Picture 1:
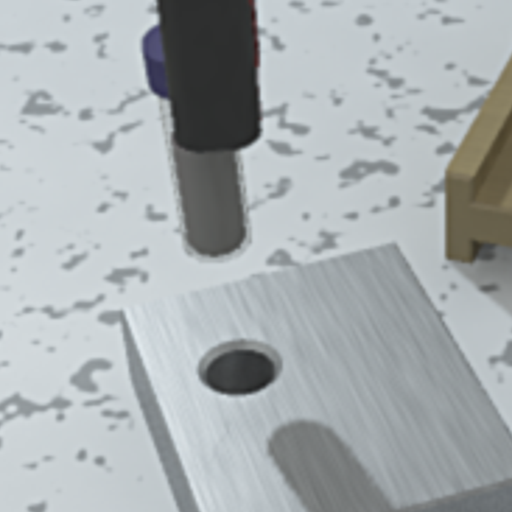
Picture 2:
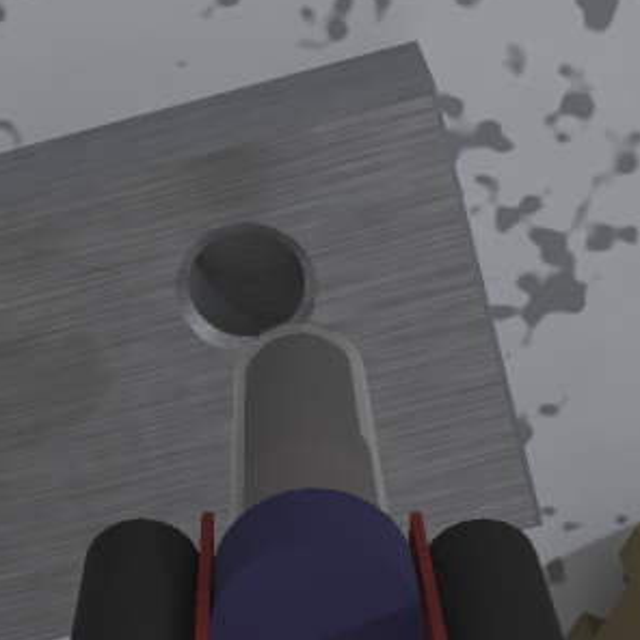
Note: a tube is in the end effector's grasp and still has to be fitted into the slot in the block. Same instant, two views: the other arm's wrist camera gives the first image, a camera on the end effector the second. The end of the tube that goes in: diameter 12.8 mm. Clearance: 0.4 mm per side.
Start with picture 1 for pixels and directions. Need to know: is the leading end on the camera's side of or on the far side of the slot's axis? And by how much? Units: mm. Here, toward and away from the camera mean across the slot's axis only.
5.4 mm to the far side
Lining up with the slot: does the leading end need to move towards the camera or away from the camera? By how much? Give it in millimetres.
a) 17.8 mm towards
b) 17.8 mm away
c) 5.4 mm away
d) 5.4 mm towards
d
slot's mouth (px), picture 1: (239, 367)
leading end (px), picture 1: (217, 243)
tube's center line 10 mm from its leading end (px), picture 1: (211, 198)
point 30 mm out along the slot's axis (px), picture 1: (225, 239)
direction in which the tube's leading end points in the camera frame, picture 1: [0.10, 0.72, 0.69]
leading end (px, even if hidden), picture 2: (299, 376)
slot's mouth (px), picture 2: (246, 289)
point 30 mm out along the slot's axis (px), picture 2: (245, 415)
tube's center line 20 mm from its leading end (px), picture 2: (306, 478)
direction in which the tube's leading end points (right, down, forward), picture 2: [0.00, -0.34, 0.94]
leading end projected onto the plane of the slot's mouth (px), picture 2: (292, 274)
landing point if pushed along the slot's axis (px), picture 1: (230, 349)
